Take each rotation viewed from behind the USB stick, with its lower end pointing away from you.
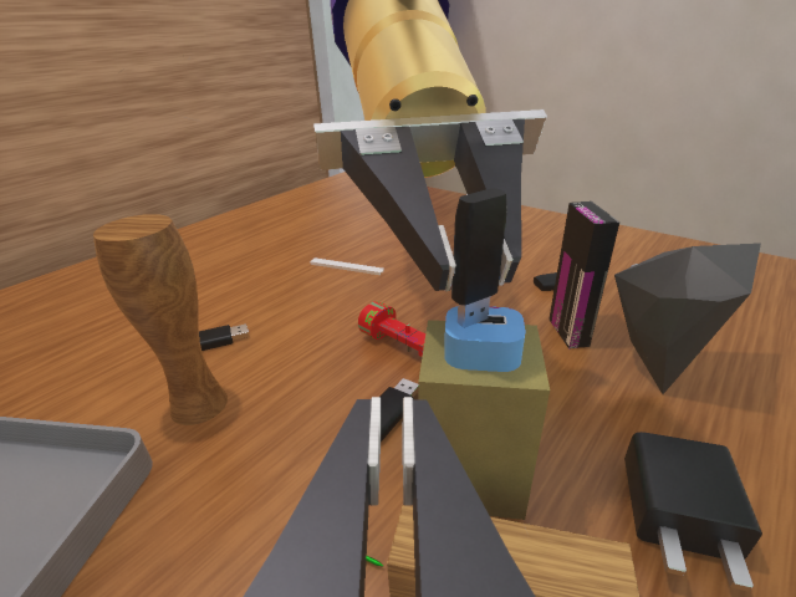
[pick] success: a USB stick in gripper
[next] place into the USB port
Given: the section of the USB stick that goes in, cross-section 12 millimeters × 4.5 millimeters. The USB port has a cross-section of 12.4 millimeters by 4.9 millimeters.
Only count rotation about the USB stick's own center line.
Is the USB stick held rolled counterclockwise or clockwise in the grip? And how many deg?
Counterclockwise, 19.3°
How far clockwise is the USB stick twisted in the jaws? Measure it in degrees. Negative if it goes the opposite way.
-19.3
